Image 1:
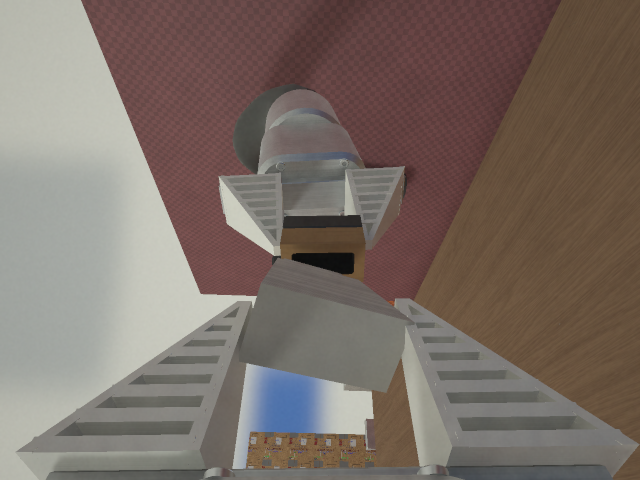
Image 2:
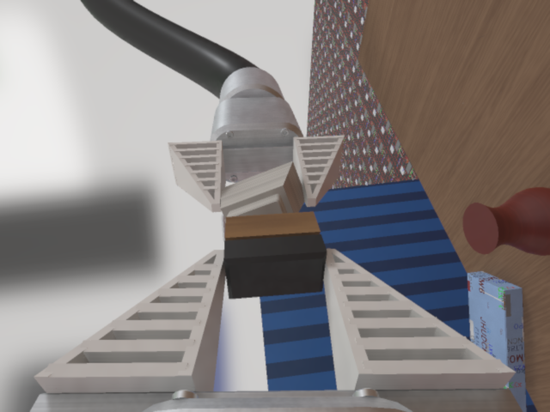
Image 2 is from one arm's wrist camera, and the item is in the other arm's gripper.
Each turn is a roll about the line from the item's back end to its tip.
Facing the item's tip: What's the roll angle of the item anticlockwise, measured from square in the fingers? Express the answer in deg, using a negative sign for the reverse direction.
19

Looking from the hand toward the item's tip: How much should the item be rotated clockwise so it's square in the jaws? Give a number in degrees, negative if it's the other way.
-19
